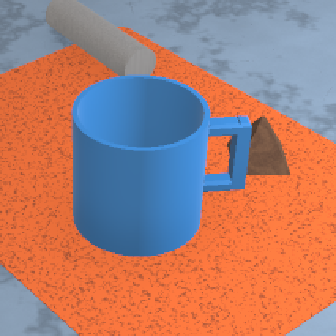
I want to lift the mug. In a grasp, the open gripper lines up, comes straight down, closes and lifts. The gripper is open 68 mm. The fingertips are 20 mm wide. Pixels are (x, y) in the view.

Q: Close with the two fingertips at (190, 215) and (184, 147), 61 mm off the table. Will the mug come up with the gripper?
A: Yes
